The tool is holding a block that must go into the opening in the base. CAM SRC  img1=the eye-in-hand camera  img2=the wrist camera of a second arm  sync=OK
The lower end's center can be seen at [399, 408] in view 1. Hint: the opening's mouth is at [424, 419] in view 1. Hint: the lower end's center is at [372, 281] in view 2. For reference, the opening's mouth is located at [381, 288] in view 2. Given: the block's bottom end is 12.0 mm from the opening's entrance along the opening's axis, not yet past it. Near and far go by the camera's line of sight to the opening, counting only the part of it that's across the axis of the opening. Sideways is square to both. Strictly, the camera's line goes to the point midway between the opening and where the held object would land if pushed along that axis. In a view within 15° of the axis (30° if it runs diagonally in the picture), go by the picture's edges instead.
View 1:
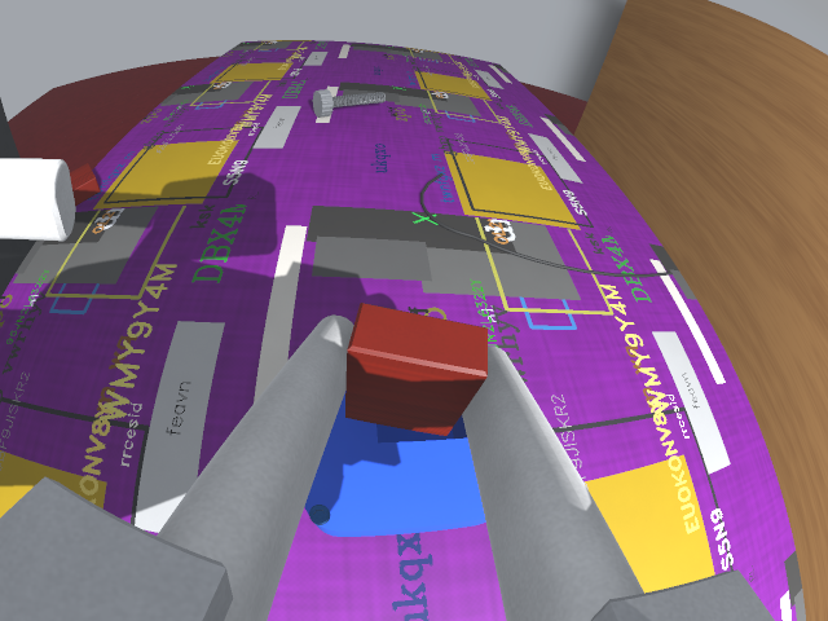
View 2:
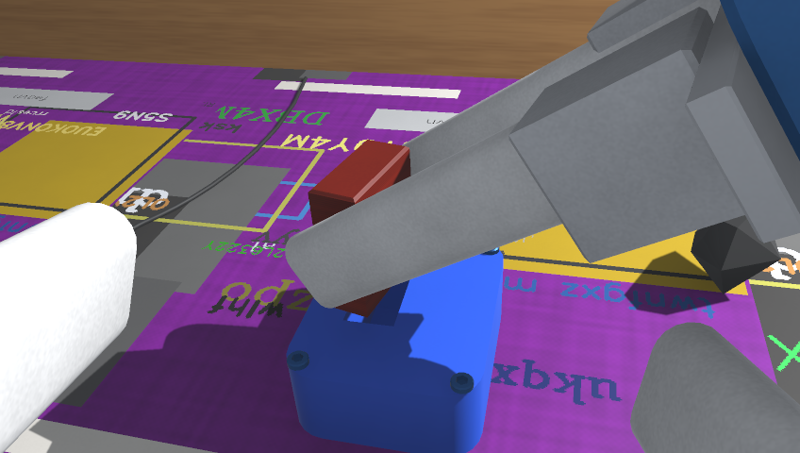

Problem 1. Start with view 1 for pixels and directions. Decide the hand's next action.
Turn the block 13.3° anticlockwise, as seen from its upper end. Move the block 10 mm to the right and 6 mm away from the viewer. Then guide it straight in.
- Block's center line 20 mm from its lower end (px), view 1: [408, 379]
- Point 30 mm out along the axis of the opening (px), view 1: [444, 380]
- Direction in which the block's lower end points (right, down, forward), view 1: [-0.17, 0.63, 0.76]
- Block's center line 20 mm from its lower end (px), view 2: [367, 229]
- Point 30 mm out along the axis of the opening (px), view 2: [375, 214]
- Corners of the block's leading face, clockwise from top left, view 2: [377, 250], [412, 258], [366, 317], [329, 306]
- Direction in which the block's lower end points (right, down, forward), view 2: [0.06, 0.83, 0.56]
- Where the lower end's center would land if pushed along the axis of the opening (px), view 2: [375, 310]
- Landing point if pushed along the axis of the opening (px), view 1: [394, 421]
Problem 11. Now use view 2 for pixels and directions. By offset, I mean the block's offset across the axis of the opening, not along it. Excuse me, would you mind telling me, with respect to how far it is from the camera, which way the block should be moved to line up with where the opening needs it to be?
Farther from the camera
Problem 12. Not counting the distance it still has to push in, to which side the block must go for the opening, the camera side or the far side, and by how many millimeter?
To the far side, 11 mm.
